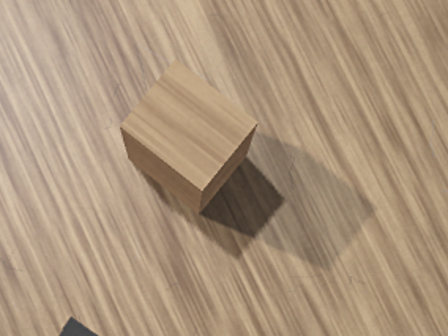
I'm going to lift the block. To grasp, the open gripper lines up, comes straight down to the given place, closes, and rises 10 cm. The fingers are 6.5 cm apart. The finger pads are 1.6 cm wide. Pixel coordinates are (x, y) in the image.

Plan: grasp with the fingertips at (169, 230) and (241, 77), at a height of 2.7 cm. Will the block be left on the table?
No.
